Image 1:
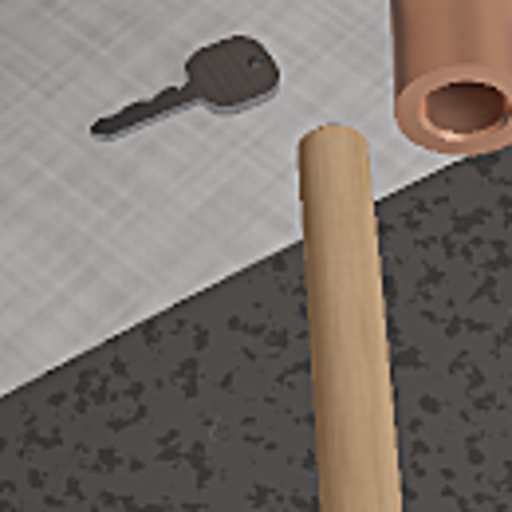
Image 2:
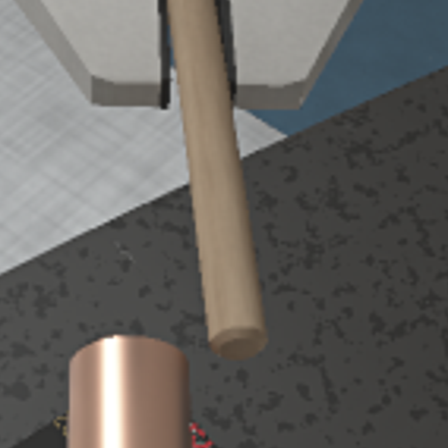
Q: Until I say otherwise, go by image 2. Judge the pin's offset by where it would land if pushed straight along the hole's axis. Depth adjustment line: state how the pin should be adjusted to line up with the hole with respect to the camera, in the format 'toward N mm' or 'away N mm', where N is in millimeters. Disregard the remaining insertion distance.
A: toward 1.3 mm
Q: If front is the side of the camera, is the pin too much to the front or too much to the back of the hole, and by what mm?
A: Too much to the back, 1.3 mm.
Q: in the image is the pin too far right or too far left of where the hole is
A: too far right
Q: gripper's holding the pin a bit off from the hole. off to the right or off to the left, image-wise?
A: to the right
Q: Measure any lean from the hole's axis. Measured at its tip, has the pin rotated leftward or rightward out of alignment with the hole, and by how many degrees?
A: Rightward, 3.1°
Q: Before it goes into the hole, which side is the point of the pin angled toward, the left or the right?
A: It's angled toward the right.
